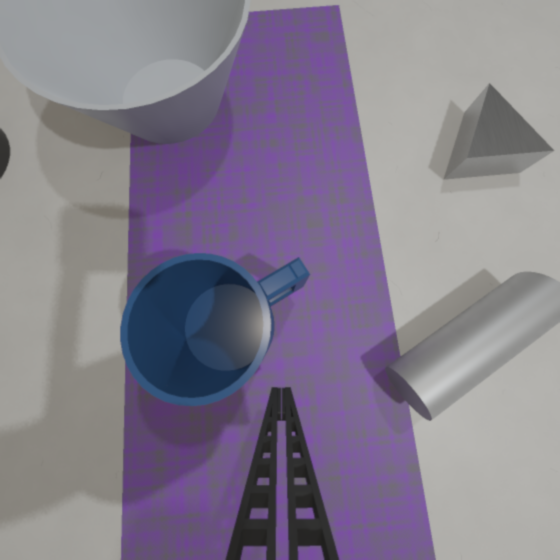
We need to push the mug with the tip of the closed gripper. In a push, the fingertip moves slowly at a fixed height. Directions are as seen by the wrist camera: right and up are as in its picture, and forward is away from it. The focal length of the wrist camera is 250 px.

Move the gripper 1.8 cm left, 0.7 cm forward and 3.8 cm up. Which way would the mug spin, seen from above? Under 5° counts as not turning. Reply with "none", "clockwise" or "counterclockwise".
counterclockwise

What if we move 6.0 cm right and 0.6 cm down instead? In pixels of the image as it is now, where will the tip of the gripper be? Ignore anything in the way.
[380, 400]

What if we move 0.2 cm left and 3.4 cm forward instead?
[278, 370]
